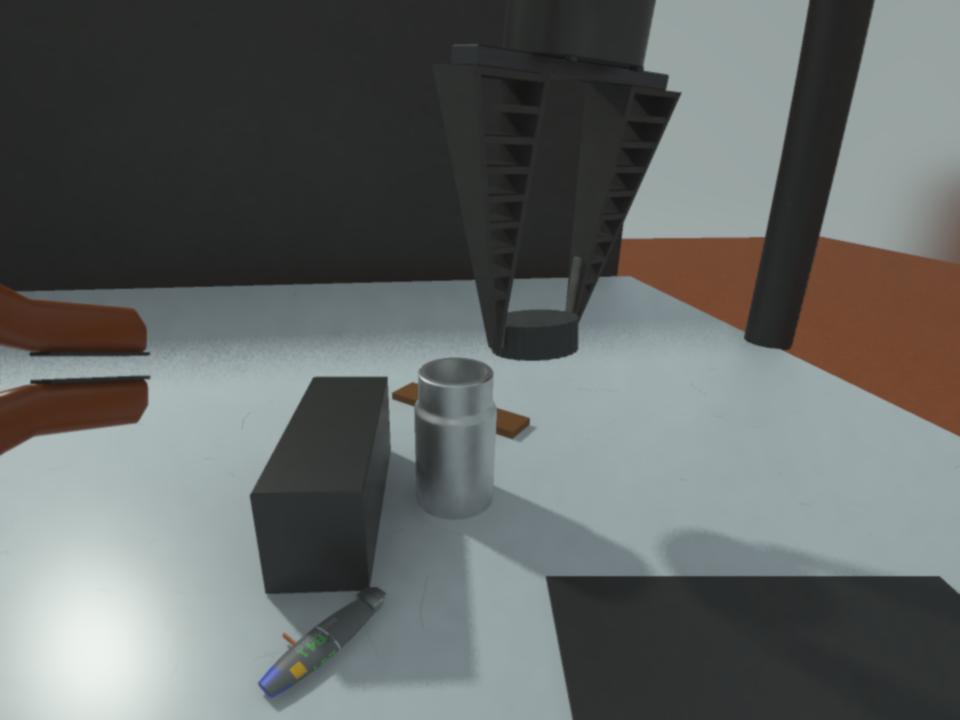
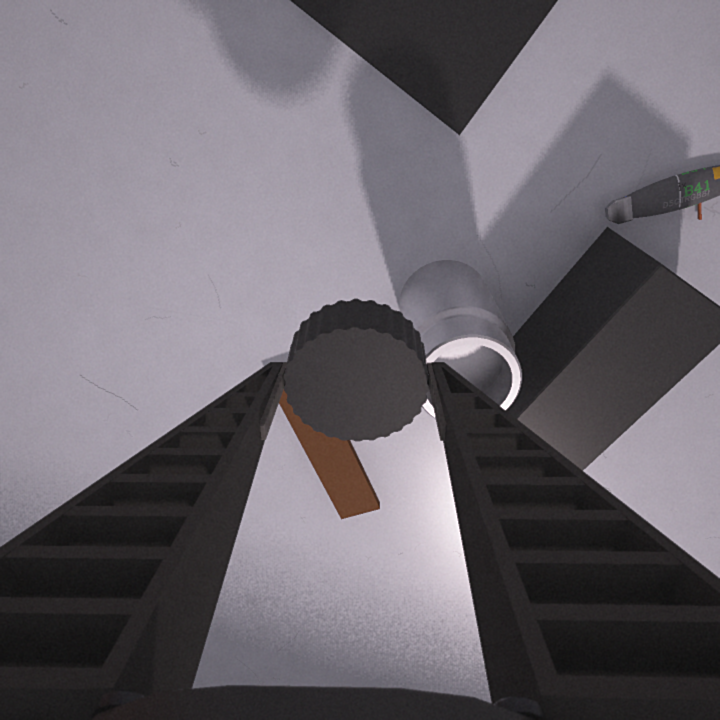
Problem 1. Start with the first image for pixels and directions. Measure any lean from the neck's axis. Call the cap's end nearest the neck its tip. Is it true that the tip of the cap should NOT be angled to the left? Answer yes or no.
no

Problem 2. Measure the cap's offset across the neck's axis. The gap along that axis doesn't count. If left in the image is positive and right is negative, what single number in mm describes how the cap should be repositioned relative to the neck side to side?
+35.2 mm

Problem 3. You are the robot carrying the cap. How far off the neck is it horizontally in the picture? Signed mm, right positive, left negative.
+35.2 mm

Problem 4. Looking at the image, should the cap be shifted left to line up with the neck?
Yes

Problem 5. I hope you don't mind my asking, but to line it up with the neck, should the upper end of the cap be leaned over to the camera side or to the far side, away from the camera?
Camera side

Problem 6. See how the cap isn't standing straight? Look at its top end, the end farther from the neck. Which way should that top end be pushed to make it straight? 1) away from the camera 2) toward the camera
2

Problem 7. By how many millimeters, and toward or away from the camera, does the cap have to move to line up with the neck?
11.7 mm toward the camera.

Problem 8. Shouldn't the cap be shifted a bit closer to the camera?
Yes

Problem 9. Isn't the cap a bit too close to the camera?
No
